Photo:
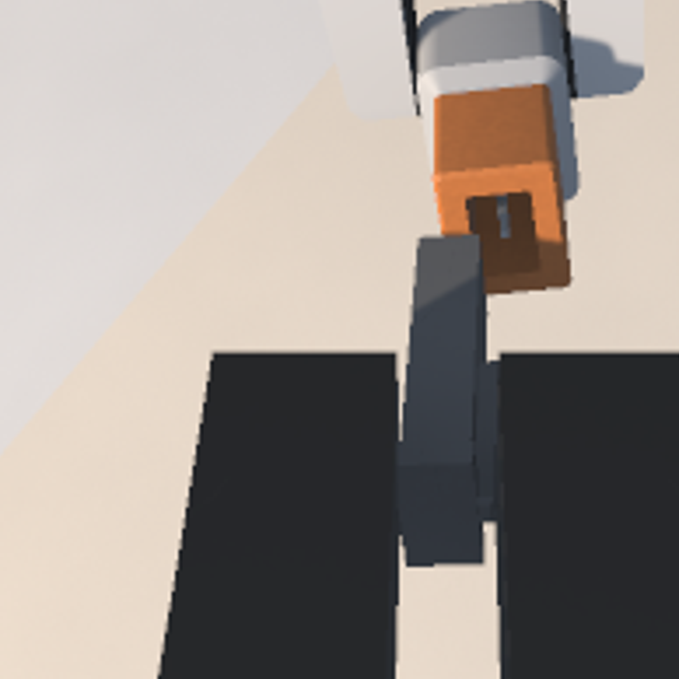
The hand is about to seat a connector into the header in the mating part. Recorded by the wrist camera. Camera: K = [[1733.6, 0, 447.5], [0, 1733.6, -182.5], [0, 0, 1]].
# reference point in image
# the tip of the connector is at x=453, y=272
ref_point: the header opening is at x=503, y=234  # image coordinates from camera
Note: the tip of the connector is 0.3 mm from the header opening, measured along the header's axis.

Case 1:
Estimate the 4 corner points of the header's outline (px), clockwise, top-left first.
x=464, y=197, x=530, y=190, x=541, y=271, x=477, y=277
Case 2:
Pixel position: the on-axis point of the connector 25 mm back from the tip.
x=439, y=512
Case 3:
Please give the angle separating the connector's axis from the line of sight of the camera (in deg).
40°
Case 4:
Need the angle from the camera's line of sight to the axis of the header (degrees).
40°
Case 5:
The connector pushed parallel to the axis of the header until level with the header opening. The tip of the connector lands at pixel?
x=453, y=270
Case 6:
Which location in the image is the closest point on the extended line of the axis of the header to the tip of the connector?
x=503, y=237
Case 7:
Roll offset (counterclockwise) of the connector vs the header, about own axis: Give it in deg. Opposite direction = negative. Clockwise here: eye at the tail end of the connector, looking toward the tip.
-2
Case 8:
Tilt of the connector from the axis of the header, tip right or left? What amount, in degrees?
Right, 2°
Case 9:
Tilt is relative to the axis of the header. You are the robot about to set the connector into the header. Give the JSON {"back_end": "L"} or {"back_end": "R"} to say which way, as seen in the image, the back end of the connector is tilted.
{"back_end": "L"}
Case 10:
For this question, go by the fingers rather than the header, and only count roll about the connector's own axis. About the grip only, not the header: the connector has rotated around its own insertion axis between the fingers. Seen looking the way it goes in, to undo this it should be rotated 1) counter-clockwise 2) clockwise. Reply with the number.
2
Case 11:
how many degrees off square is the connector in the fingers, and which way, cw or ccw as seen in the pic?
5° ccw
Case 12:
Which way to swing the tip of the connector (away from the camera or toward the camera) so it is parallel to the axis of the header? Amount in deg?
Toward, 1°
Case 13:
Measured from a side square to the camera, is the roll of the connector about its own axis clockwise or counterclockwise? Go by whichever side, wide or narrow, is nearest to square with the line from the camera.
Counterclockwise
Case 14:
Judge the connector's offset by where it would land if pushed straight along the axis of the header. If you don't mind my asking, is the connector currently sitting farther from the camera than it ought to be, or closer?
farther
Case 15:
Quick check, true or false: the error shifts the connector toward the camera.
False
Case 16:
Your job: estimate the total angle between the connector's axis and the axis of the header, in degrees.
3°
